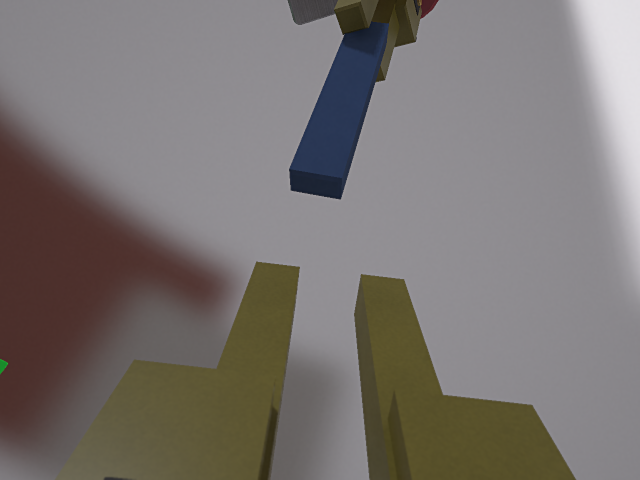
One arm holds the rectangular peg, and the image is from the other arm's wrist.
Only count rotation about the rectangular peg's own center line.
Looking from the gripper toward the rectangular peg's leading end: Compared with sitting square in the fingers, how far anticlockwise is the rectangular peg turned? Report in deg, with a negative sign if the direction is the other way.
22

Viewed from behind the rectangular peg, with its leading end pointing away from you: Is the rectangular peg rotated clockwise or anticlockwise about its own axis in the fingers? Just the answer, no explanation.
Anticlockwise

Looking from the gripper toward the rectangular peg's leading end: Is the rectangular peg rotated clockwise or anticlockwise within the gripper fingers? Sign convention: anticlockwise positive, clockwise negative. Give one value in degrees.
22
